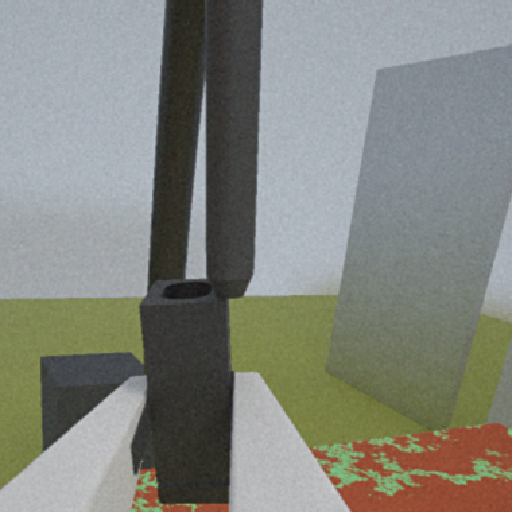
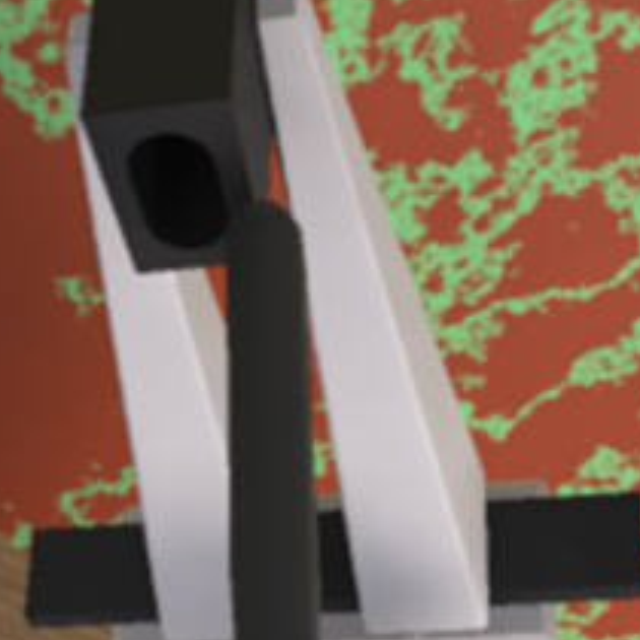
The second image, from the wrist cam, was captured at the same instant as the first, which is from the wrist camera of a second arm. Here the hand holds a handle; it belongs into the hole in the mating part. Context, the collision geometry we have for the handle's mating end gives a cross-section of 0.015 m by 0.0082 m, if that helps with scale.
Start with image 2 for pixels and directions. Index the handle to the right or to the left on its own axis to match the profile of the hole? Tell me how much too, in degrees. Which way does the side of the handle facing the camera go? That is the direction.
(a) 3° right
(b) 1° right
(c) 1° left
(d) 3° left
d
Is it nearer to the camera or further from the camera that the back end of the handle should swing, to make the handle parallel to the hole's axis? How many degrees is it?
1° nearer
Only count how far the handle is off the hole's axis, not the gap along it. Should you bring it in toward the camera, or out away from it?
In toward the camera
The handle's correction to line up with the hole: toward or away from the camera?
Toward
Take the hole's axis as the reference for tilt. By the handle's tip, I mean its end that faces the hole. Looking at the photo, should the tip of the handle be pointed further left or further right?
It should be pointed further right.
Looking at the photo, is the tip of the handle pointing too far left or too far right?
It's pointing too far left.
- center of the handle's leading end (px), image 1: (230, 292)
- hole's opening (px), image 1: (187, 290)
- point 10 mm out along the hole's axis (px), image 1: (183, 236)
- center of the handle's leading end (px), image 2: (266, 229)
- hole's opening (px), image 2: (179, 194)
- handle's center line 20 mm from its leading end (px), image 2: (270, 386)
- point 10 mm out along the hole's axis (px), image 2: (174, 271)
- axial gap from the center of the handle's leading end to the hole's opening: 0.3 mm
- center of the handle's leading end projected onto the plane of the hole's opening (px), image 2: (266, 227)
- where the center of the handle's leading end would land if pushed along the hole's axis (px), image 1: (230, 294)
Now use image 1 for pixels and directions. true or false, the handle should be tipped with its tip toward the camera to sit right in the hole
true
